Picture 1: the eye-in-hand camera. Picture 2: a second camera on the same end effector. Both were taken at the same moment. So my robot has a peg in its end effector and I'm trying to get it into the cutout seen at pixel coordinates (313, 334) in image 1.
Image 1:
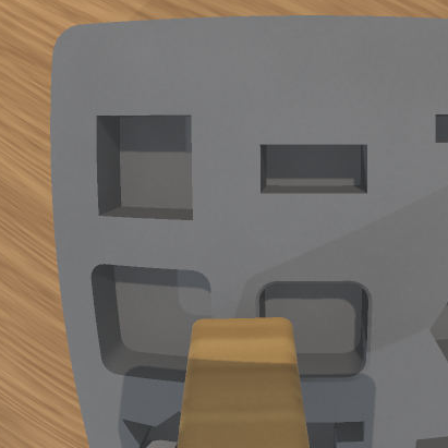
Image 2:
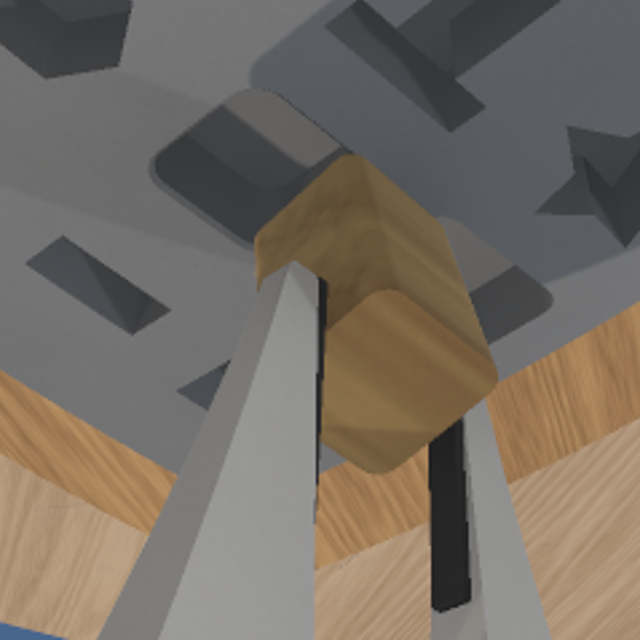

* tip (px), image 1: (244, 354)
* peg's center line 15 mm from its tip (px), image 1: (245, 412)
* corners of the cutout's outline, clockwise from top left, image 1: (258, 283), (369, 283), (365, 378), (261, 378)
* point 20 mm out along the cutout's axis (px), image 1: (314, 385)
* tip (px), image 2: (350, 239)
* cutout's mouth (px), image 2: (259, 175)
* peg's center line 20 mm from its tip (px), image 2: (368, 324)
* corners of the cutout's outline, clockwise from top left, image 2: (141, 169), (256, 81), (379, 179), (262, 257)
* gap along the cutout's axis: 3.7 mm
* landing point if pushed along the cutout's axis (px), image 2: (350, 219)
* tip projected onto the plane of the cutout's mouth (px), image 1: (246, 346)
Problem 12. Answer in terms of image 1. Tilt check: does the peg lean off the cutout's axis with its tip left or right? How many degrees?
left, 9°
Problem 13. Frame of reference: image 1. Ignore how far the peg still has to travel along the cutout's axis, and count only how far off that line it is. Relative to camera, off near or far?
Far
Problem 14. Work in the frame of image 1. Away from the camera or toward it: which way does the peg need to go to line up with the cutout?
toward
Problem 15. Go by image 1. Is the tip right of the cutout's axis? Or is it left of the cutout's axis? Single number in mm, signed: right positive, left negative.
-12.9
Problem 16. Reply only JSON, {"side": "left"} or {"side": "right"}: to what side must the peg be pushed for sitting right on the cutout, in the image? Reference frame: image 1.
{"side": "right"}
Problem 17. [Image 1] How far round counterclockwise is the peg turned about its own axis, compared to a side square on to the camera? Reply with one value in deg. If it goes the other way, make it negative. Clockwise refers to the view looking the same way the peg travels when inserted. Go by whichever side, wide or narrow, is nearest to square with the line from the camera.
+3
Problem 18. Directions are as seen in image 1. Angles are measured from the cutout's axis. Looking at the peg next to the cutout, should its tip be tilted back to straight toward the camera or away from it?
Its tip should be tilted back away from the camera.
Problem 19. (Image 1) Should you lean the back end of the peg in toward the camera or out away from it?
toward
